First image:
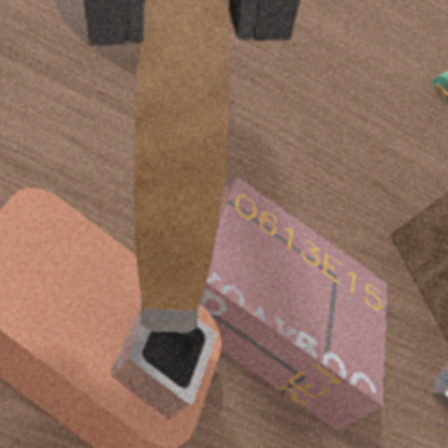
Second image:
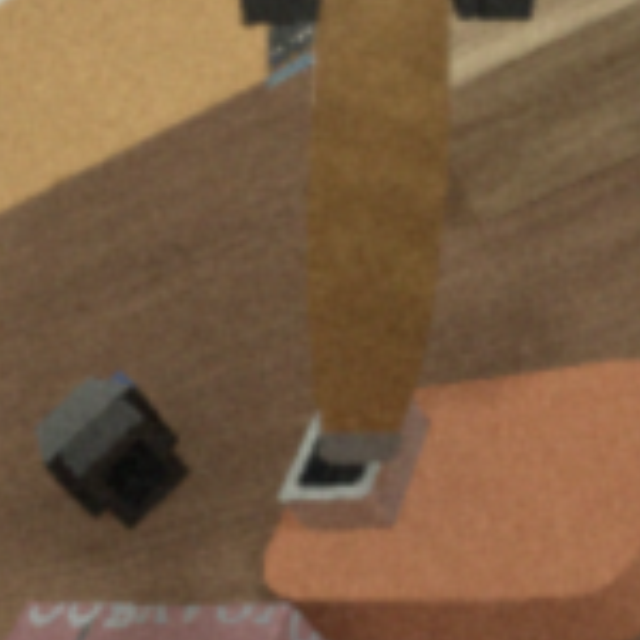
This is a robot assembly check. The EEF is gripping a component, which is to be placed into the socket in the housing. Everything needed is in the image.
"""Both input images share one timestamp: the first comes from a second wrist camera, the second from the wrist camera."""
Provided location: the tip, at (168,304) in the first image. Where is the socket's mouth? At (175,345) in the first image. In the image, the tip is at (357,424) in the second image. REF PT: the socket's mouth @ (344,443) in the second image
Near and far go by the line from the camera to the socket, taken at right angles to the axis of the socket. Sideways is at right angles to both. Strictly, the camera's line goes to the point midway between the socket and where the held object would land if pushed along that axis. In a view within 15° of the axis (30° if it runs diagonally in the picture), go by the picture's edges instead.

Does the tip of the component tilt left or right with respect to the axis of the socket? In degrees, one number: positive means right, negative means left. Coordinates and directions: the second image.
-24
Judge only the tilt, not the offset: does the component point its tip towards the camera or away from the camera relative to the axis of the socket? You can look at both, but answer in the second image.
Away
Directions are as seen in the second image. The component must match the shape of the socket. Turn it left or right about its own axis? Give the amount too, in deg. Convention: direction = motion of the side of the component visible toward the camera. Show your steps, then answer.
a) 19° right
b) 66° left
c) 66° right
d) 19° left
Across its tip, its midline runs from (322,423) to (392,424)
Matched to the socket, that would run from (324,414) to (391,433)
So it's rolled about 19° right
So: d
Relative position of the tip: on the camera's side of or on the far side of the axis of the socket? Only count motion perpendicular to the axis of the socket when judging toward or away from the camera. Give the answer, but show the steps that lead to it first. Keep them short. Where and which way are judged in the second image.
The second image: tip at (357,424), socket at (344,443)
The first image: tip at (168,304), socket at (175,345)
Let g be the gap along the axis, d the offset away from the second image's camera, and s the offset to the right in the second image
s ≈ 3.2 mm
In the second image it looks 1.0 mm out along the axis: 0.79 g + 0.61 d - 0.01 s = 1.0
In the first image it looks -7.1 mm across the axis (down is positive): 0.91 d - 0.4 s = -7.1
Solving: g = 6.2 mm, d = -6.4 mm
So: Camera's side
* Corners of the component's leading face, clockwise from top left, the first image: (145,279), (191,280), (194,332), (144,330)
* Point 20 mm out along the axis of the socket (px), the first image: (231,299)
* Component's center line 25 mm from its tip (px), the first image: (172,215)
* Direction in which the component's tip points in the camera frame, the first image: [0.02, 0.80, 0.60]
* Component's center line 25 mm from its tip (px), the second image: (365,295)
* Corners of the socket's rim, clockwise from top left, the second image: (330,406), (393,399), (359,484), (294,488)
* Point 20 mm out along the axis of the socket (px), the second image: (275,352)
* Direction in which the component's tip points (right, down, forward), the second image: [0.02, 0.80, 0.60]
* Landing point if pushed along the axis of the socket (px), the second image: (378,451)
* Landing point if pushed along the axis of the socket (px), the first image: (152,318)
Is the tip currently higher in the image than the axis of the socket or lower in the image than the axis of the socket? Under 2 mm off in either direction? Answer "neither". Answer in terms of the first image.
Higher
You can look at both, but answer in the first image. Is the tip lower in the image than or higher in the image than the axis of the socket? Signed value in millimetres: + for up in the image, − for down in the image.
7.1
